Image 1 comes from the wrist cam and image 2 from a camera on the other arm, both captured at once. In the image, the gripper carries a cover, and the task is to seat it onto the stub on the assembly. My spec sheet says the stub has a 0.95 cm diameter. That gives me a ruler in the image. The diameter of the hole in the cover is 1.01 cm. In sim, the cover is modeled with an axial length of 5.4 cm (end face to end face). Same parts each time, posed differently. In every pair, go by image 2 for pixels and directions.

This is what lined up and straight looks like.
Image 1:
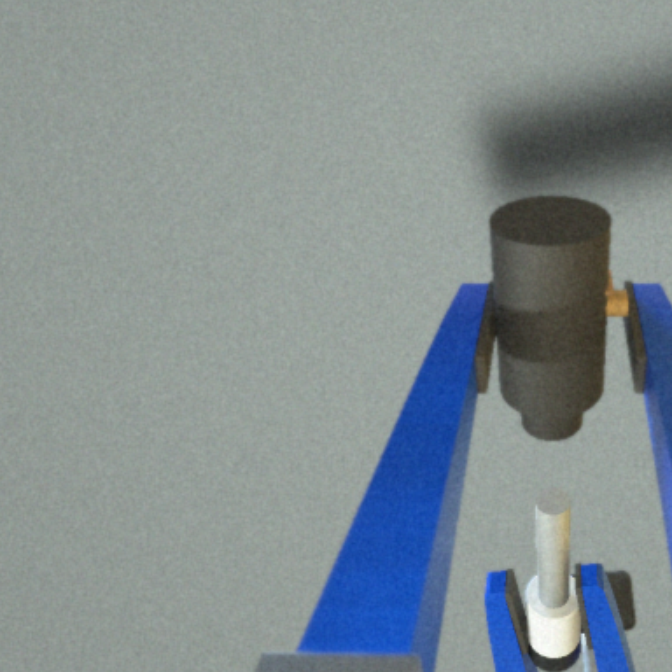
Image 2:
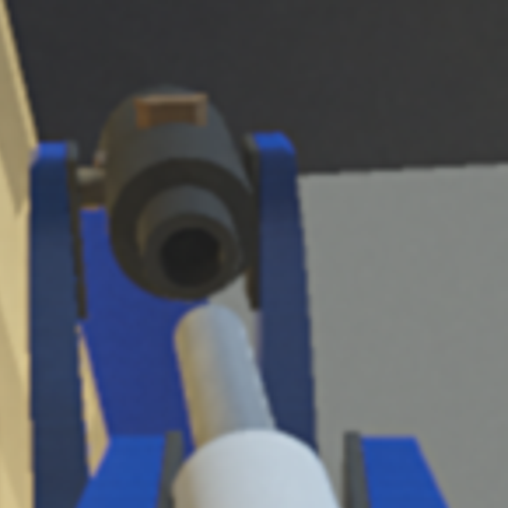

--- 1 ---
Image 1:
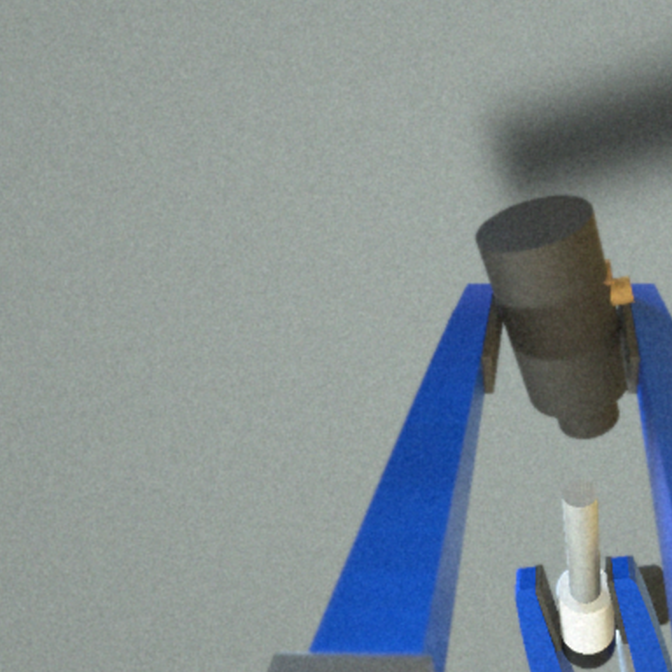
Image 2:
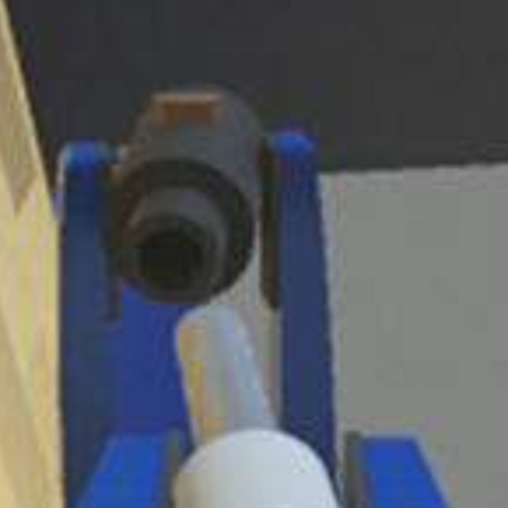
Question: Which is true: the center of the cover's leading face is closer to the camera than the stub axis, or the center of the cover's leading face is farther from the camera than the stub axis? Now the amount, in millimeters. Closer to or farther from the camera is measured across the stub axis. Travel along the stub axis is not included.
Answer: Closer, 1.9 mm
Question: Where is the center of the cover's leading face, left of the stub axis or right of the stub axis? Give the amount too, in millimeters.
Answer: Left, 3.1 mm
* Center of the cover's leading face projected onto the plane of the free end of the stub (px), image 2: [185, 329]

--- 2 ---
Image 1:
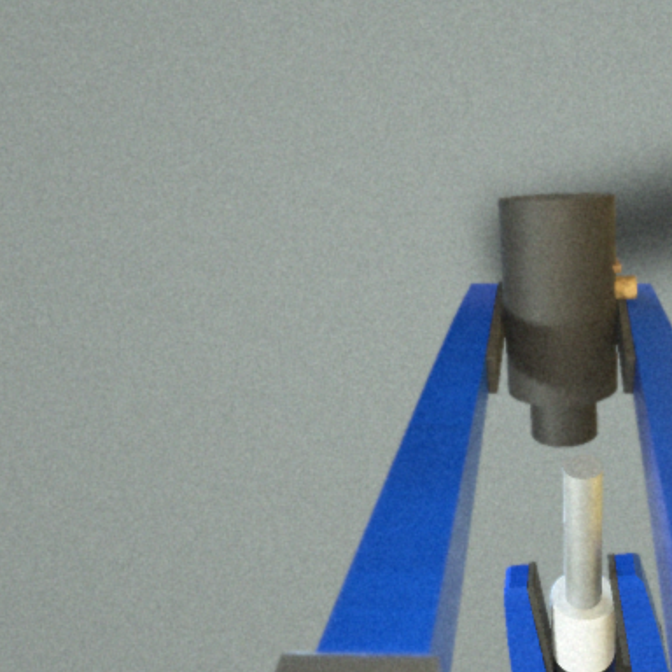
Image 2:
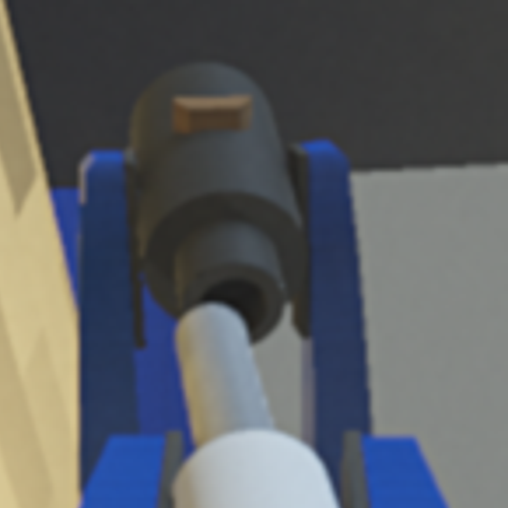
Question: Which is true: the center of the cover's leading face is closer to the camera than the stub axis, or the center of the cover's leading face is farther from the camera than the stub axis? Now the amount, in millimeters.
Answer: Farther, 1.1 mm
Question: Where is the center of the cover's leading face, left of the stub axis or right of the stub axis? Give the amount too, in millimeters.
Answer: Right, 4.1 mm
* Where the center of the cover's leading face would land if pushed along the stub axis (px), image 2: [241, 336]

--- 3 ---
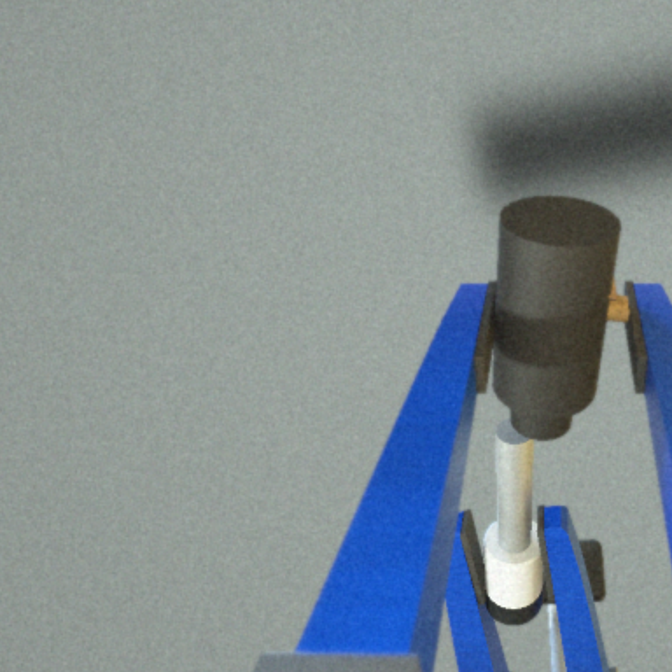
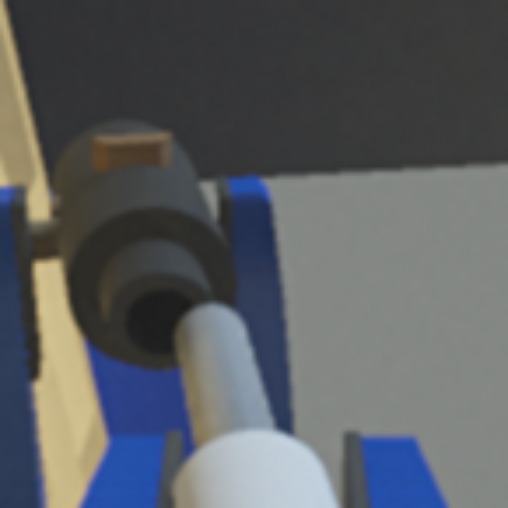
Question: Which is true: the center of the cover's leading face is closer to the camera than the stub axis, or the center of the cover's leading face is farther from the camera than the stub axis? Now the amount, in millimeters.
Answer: Closer, 2.3 mm
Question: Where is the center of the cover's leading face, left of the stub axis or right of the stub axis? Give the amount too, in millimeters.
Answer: Left, 6.0 mm
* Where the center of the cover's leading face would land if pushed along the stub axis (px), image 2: [163, 331]

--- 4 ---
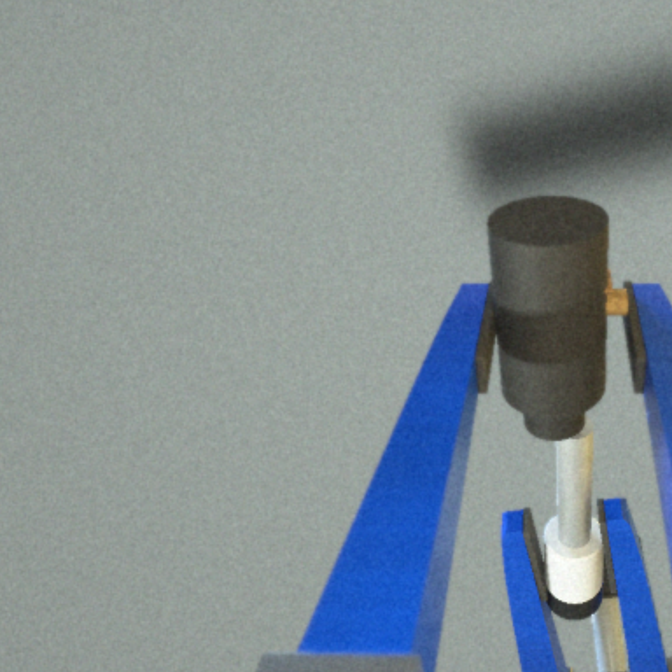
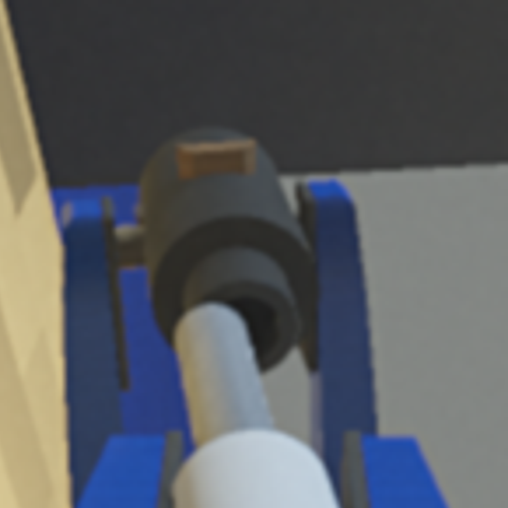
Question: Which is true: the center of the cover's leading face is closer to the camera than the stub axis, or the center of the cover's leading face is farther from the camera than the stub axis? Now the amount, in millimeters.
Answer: Farther, 1.4 mm
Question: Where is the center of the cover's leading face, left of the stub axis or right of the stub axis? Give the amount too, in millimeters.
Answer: Right, 4.8 mm
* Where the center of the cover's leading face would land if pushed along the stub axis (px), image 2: [246, 337]

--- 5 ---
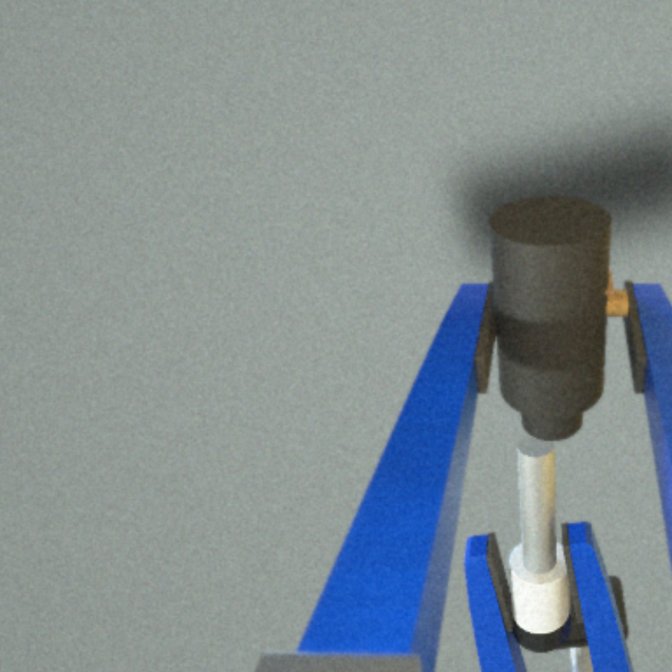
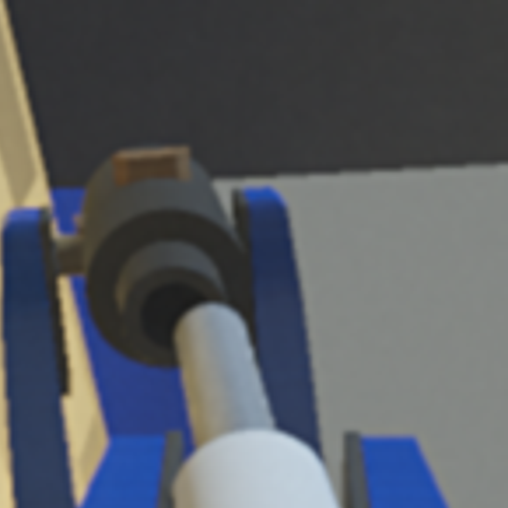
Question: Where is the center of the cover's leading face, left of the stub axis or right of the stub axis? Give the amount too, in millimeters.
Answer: Left, 4.1 mm
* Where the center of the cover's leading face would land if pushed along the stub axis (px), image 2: [179, 339]
